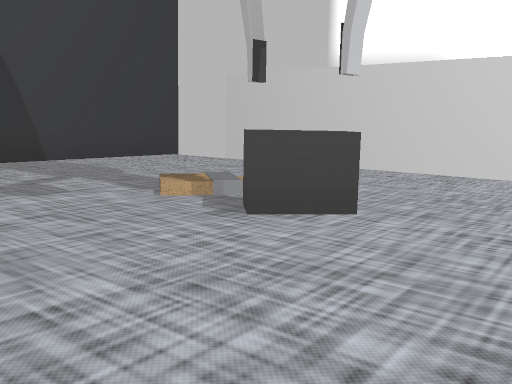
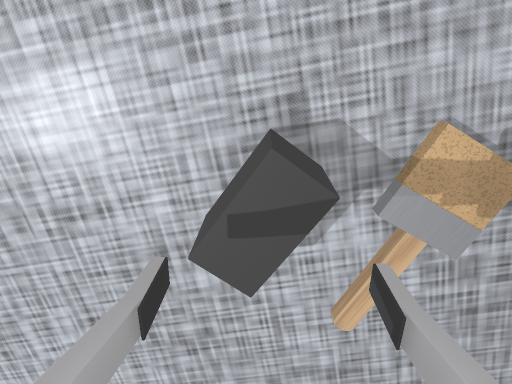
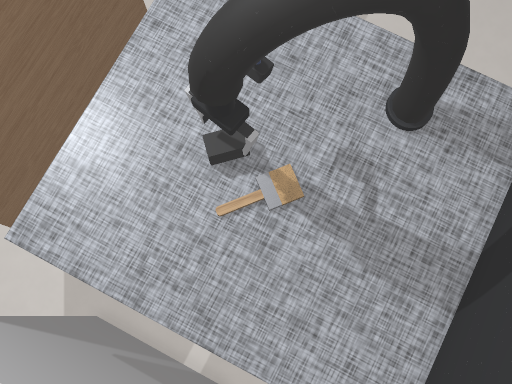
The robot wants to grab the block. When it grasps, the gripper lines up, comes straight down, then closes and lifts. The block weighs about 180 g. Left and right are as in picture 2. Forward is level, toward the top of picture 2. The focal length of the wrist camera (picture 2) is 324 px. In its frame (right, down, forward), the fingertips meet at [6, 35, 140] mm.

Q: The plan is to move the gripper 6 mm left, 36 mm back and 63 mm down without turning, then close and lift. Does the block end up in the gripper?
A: No.
